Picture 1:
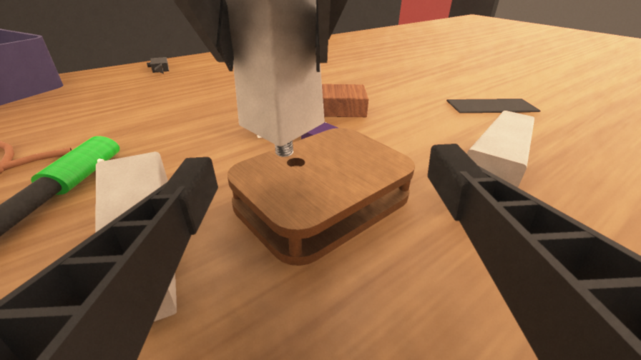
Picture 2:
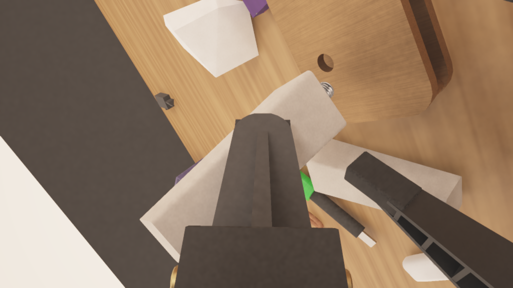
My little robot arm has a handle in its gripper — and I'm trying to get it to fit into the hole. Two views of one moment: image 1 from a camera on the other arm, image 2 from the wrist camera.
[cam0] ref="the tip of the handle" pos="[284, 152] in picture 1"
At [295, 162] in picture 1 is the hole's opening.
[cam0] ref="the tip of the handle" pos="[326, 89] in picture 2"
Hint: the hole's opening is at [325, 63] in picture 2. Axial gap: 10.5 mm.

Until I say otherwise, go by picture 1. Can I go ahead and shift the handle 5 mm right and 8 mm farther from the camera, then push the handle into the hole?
Not yet. Tilt the handle's rear end 4° farther from the camera, pivoting on its tip. Then make that move, and push it straight in.
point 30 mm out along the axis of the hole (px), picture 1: [294, 102]
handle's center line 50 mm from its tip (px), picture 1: [274, 30]
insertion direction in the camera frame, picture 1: [-0.02, 0.82, 0.57]
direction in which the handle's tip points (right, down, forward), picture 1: [0.00, 0.78, 0.63]
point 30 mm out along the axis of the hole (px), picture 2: [281, 93]
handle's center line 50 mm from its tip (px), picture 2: [251, 161]
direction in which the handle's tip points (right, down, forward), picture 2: [0.64, -0.58, 0.50]
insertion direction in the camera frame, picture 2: [0.70, -0.54, 0.48]
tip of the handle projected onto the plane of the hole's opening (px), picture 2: [340, 78]
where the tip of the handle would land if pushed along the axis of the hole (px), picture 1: [285, 172]
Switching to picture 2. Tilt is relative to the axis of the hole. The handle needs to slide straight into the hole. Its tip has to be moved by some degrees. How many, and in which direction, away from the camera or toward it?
2 degrees, toward the camera.
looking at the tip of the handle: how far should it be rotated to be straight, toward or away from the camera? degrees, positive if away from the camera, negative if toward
-2°
